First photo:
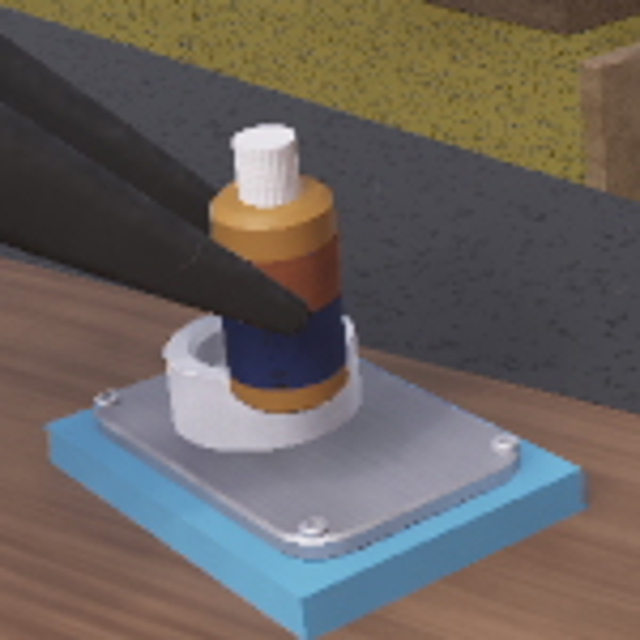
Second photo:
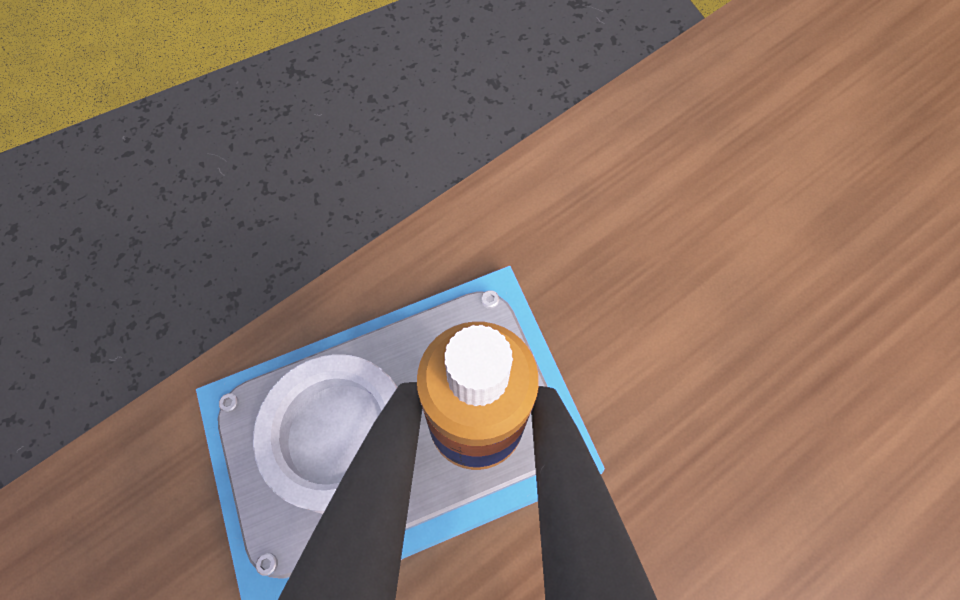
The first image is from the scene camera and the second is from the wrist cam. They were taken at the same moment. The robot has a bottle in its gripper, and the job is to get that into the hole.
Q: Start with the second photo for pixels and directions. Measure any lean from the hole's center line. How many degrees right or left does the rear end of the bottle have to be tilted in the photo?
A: 5° left.
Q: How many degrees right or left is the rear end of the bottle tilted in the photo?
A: 5° right.
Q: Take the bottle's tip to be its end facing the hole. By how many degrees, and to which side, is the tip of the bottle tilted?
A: 5° to the left
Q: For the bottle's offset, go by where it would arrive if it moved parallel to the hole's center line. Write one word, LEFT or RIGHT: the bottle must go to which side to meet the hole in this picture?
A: LEFT
